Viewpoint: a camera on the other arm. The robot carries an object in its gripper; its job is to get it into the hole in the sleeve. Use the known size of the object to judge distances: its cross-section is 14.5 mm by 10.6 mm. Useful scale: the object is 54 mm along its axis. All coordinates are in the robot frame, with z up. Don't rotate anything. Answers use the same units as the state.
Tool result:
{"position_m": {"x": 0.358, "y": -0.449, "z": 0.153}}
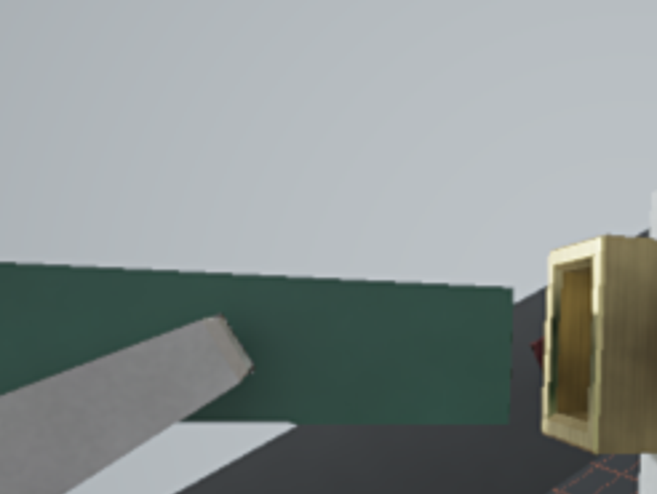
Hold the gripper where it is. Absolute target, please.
{"x": 0.358, "y": -0.449, "z": 0.153}
